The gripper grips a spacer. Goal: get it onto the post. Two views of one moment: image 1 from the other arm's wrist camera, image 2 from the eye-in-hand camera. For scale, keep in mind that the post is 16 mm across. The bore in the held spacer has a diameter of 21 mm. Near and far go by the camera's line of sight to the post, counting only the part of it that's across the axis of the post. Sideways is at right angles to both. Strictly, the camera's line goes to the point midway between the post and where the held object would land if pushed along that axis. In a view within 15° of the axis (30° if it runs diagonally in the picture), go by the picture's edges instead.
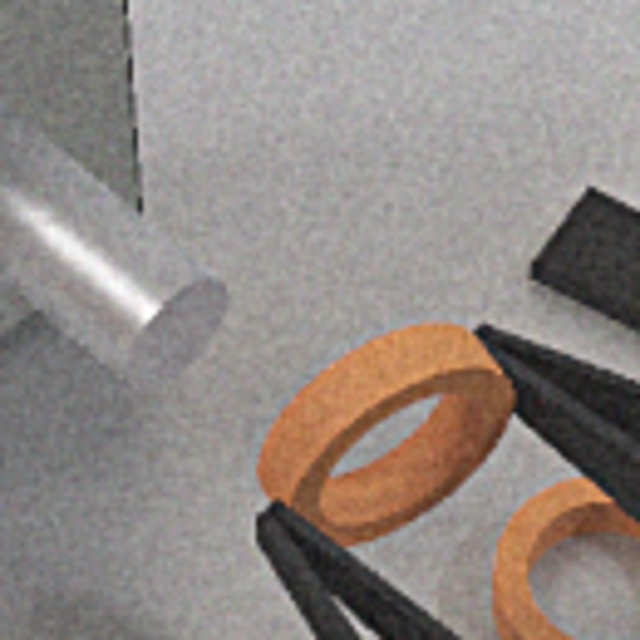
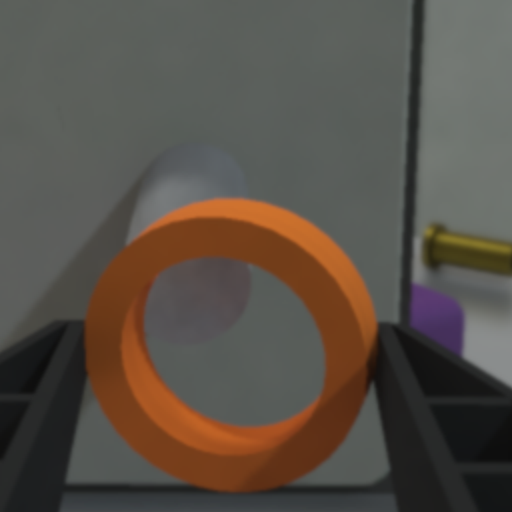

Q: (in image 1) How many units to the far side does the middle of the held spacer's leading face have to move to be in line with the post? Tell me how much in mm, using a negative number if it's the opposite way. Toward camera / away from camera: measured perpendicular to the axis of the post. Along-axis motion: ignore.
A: -0.8
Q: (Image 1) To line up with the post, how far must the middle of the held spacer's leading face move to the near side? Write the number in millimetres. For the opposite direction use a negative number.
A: +0.8
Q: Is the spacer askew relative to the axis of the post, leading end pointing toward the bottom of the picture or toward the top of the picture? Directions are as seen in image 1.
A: up
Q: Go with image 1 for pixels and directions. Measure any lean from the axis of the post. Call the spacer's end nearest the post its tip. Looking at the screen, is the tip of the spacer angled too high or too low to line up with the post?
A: Too high
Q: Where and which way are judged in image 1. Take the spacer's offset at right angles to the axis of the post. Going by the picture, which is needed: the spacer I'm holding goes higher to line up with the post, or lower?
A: lower
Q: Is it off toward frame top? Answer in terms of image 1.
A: Yes
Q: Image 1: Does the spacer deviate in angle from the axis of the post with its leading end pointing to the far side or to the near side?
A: far side
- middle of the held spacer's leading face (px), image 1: (369, 413)
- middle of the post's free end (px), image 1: (177, 335)
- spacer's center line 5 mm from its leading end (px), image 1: (392, 446)
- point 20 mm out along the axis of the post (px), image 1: (302, 438)
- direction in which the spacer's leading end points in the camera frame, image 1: [-0.51, -0.68, 0.52]
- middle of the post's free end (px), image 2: (184, 282)
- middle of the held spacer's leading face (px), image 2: (239, 333)
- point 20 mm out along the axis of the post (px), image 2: (178, 340)
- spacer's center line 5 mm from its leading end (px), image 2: (227, 350)
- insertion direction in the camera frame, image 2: [-0.01, -0.29, 0.96]
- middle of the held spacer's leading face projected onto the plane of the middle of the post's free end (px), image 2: (239, 264)
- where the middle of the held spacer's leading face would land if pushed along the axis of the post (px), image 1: (218, 290)
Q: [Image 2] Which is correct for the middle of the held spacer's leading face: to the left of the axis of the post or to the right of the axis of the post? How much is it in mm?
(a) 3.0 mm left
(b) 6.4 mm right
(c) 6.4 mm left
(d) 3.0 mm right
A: b
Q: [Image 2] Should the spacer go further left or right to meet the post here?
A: left
